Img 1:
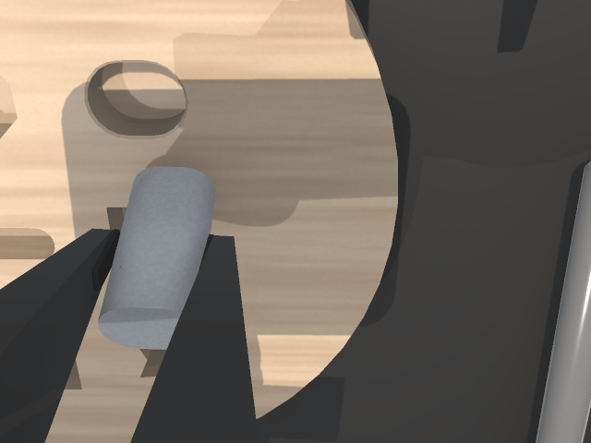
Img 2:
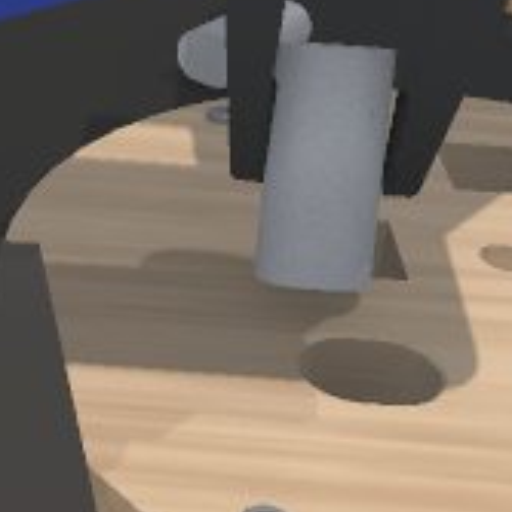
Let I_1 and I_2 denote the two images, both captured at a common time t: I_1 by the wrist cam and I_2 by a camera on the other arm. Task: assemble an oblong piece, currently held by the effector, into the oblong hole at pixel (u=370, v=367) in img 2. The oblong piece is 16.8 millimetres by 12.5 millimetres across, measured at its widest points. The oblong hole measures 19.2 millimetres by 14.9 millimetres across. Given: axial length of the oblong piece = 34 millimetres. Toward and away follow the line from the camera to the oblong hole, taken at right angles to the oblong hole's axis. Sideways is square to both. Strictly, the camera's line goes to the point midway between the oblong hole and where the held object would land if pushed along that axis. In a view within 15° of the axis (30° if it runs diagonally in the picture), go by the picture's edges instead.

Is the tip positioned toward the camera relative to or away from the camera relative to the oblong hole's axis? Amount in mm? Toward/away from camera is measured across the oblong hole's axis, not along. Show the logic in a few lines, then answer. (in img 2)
Img 2: tip at [311, 279], oblong hole at [370, 367]
Img 1: tip at [174, 189], oblong hole at [136, 100]
Let g be the gap along the axis, d the offset away from img 2's camera, and s the offset to the right in img 2
s ≈ -10.2 mm
In img 2 it looks 10.7 mm out along the axis: 0.83 g + 0.56 d + 0.02 s = 10.7
In img 1 it looks 10.1 mm out along the axis: 0.4 g + 0.82 d + 0.41 s = 10.1
Solving: g = 2.1 mm, d = 16.4 mm
So: Away, 16.4 mm
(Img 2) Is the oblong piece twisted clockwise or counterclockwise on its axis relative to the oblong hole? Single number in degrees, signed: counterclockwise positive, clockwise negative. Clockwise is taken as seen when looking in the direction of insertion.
-3
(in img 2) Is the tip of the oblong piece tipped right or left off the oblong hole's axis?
Right
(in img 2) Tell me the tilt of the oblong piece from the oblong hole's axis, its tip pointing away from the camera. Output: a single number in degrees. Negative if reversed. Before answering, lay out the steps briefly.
If it were straight, the oblong piece would be seen about 59° from end-on
It's seen about 77° from end-on
Its rear end leans 77 - 59 = 18° away from the camera, so its tip points toward the camera
So: -18
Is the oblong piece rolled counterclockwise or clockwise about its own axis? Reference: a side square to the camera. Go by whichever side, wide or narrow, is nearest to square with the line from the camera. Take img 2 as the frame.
Counterclockwise
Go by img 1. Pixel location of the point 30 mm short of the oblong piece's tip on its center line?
[151, 309]
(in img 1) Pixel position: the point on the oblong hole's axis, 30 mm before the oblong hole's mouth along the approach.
[91, 163]
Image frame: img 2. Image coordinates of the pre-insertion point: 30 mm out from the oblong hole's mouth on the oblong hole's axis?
[412, 169]
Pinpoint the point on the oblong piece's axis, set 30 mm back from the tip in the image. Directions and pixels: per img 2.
[332, 74]
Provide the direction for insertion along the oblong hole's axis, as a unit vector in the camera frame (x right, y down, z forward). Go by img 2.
[-0.07, 0.87, 0.49]
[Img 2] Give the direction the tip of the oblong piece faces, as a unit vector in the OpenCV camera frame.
[-0.07, 0.98, 0.19]
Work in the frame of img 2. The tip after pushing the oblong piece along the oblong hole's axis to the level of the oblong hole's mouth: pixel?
[309, 291]
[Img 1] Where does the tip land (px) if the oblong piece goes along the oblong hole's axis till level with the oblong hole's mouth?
[176, 184]
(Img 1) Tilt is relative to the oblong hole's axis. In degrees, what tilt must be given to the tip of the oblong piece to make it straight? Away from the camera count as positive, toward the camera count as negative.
+16°
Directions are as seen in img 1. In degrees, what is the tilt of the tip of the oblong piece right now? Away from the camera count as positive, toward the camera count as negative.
-16°
